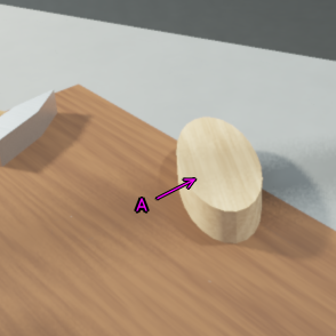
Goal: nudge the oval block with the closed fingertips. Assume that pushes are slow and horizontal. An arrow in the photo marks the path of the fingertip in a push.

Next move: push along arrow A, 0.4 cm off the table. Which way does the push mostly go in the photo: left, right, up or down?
right

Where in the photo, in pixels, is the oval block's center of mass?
(218, 174)

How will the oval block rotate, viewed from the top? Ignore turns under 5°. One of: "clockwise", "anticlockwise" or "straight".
clockwise
